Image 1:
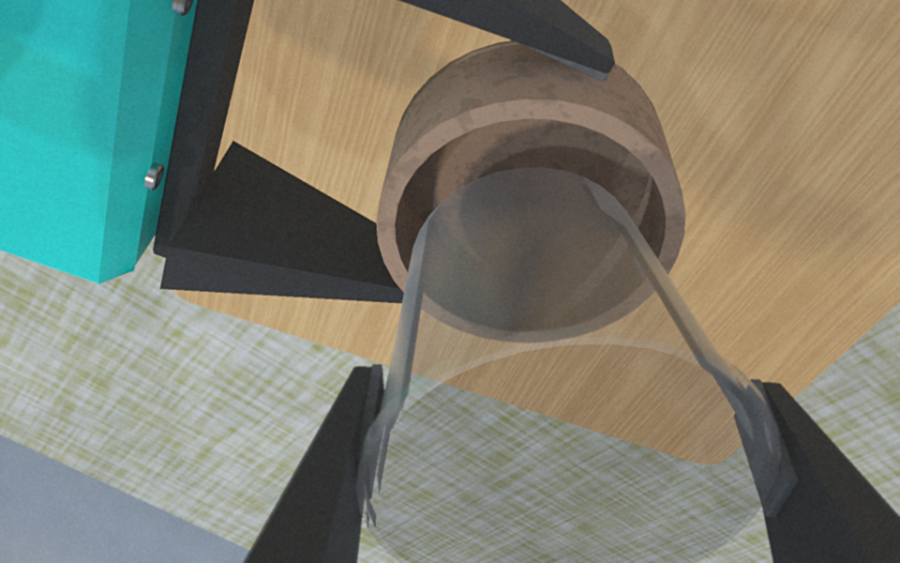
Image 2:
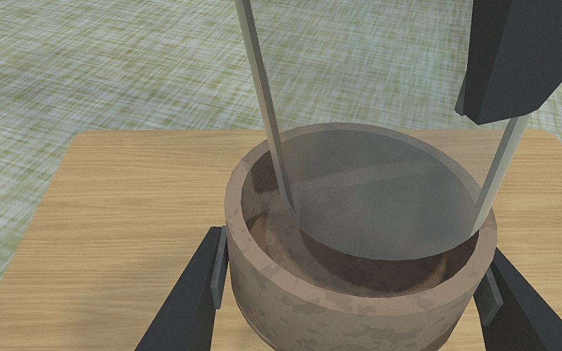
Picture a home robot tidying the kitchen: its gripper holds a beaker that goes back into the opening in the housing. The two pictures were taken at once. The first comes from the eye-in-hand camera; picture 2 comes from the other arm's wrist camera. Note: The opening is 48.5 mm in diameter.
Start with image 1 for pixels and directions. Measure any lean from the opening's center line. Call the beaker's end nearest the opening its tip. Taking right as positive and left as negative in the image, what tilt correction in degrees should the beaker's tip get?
6°
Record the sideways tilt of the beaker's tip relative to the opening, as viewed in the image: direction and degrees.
Left, 6°
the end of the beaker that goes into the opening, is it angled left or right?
left
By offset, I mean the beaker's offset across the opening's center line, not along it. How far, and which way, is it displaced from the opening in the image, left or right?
0.7 mm left
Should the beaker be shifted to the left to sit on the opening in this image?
No
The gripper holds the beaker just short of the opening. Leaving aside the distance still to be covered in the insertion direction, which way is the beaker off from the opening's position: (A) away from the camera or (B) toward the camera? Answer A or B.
A
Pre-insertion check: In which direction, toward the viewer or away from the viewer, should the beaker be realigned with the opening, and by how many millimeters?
Toward the viewer, 4.8 mm
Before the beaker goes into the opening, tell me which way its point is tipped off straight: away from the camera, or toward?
Away
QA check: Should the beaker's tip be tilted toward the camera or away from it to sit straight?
The tip should be tilted 4° toward the camera.
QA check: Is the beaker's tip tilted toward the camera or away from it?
The tip is tilted 4° away from the camera.
